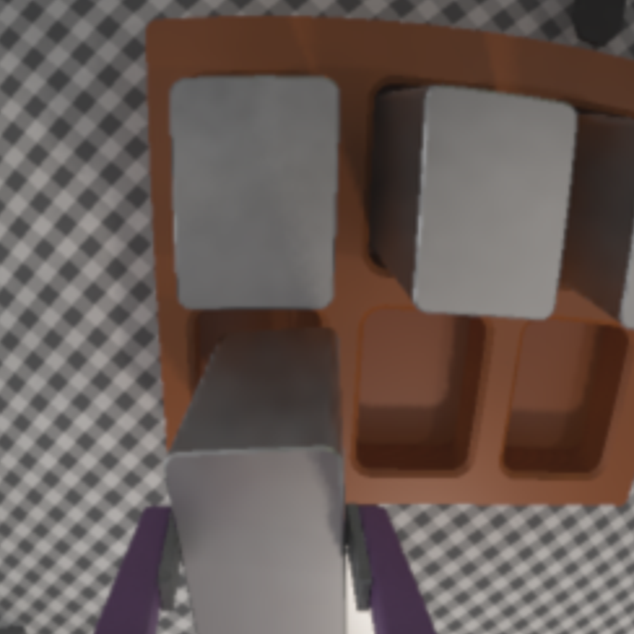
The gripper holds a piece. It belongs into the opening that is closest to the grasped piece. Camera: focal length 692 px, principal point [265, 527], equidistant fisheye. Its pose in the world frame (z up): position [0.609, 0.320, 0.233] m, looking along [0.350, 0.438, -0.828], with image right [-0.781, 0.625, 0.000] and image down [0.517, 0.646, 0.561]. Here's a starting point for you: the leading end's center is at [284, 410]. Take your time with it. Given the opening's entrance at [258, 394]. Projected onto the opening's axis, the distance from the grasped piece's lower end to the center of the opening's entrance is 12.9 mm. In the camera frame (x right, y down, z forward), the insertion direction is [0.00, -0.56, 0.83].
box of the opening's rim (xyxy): [192, 309, 323, 472]
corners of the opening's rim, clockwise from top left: [192, 309], [323, 309], [317, 472], [199, 472]
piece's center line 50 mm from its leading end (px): [270, 504]
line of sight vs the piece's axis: 25°
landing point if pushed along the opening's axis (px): [283, 392]
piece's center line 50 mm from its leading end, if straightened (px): [289, 504]
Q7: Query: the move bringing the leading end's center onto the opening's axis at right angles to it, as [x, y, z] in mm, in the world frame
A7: [6.2, -4.2, 0.0]
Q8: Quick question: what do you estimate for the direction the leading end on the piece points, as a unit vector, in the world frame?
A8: [-0.07, 0.05, -1.00]
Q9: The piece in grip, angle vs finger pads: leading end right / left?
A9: right
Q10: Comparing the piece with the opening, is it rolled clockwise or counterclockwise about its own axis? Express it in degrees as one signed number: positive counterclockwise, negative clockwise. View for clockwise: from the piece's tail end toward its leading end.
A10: 5
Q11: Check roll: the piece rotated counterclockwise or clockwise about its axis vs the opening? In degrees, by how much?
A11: counterclockwise, 5°
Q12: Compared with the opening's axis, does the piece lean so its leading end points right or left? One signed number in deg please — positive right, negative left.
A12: 5
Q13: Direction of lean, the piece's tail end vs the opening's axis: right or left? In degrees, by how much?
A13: left, 5°
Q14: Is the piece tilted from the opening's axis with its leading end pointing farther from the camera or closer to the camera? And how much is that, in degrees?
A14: 0°
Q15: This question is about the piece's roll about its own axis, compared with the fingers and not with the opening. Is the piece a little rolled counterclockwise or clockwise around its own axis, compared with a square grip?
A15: counterclockwise
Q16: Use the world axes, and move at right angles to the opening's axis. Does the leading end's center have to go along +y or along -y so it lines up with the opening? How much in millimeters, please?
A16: -y, 4.2 mm
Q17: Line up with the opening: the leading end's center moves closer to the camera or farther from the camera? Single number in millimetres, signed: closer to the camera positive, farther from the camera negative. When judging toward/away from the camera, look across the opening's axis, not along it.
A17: -0.4
